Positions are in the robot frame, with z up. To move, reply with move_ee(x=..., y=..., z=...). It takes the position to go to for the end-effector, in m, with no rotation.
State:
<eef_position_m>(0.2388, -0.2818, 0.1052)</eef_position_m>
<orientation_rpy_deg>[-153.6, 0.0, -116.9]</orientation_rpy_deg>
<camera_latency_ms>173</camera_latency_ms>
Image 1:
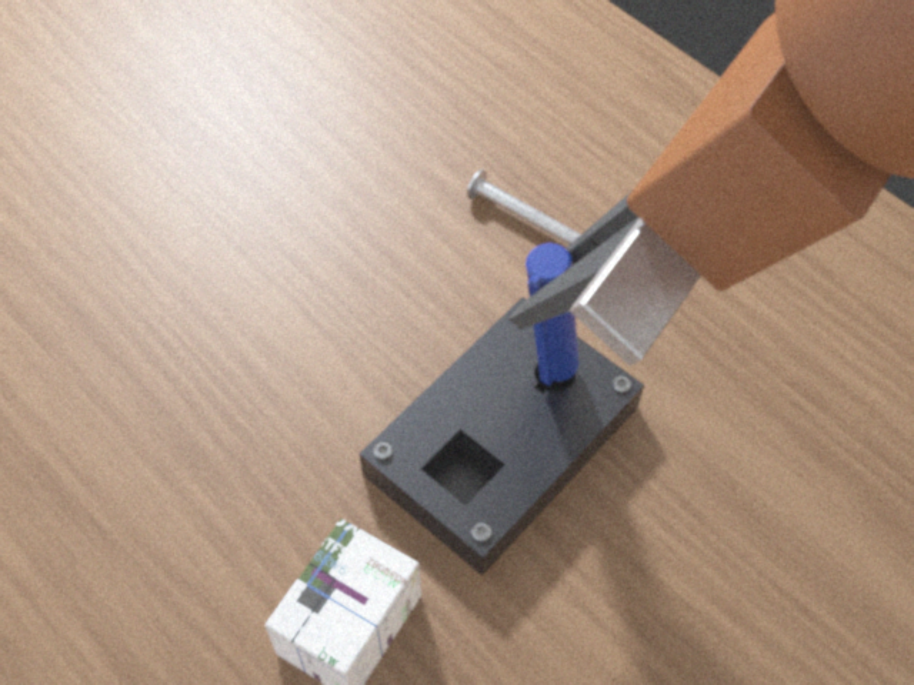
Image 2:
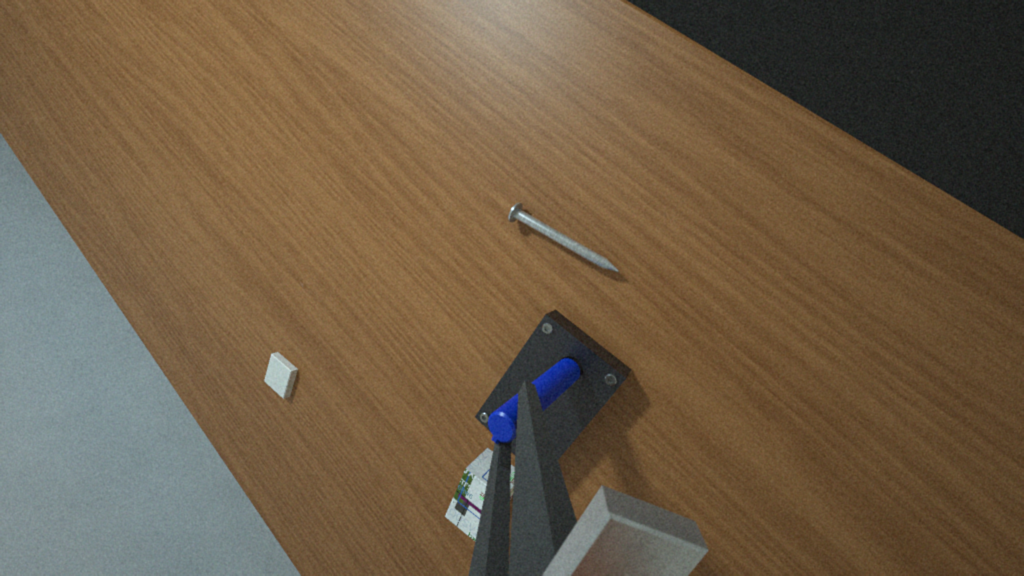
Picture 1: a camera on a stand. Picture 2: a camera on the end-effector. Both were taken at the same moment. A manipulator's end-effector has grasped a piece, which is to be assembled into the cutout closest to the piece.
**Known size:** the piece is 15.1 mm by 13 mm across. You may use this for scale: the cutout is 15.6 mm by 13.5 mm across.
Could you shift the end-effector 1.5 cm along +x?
move_ee(x=0.2538, y=-0.2818, z=0.1052)
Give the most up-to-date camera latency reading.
173 ms
